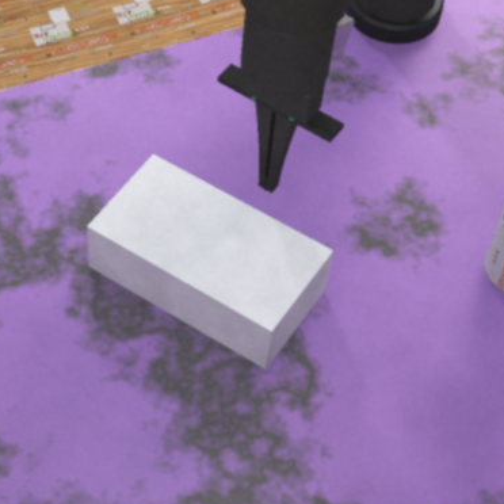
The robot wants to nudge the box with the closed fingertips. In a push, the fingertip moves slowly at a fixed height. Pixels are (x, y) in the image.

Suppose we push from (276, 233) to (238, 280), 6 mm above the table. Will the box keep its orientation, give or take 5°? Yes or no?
No
